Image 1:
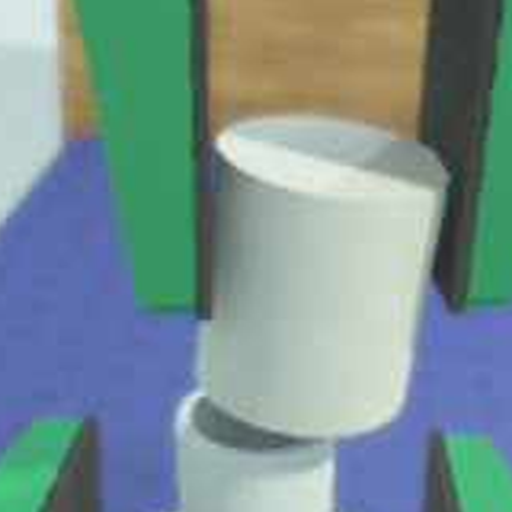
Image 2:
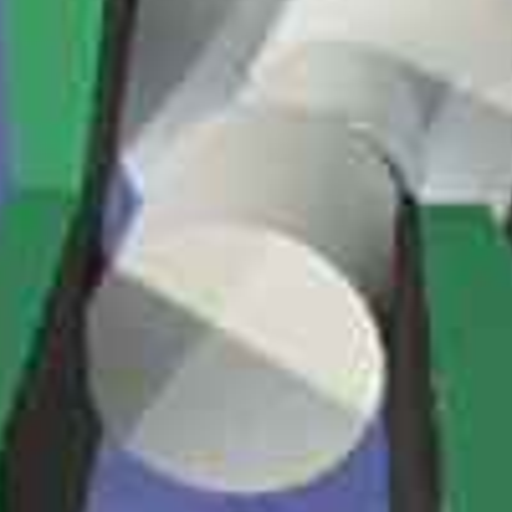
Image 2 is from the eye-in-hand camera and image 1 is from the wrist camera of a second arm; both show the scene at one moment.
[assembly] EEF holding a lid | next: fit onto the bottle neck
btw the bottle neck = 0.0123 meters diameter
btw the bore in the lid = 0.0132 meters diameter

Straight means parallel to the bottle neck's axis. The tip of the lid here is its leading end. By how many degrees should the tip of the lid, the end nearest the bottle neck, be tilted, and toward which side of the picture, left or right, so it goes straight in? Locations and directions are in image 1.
6° to the right

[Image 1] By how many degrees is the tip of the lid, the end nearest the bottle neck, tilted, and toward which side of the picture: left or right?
6° to the left

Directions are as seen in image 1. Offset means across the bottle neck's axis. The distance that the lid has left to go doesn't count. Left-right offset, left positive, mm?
-3.3 mm

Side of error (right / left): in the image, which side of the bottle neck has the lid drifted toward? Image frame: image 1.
Right
